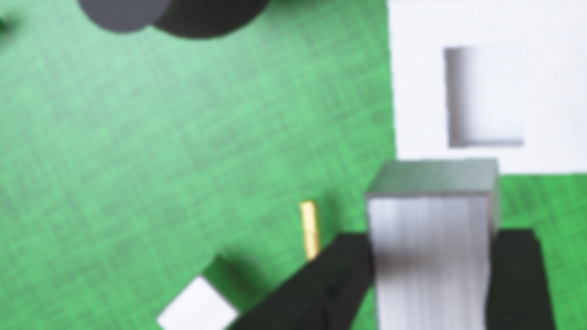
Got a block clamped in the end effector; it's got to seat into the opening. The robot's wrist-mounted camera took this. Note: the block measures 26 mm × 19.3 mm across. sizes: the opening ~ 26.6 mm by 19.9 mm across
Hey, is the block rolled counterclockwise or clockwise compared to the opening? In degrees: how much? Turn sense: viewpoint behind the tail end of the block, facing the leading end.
0 degrees
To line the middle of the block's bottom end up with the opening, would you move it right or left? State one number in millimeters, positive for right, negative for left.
2
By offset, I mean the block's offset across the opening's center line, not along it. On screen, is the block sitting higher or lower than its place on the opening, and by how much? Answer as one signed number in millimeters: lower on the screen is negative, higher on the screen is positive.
-9 mm
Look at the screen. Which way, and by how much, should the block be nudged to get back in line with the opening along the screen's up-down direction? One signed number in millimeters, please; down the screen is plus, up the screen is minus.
-9 mm
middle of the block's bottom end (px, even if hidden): (446,228)
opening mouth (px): (484,97)
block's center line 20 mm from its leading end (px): (433,270)
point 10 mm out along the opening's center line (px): (481,104)
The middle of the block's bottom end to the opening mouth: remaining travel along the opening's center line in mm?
Hard to tell when looking along the axis: probably 58 to 82 mm. A side view would help.
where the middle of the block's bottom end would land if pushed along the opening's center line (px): (478,132)
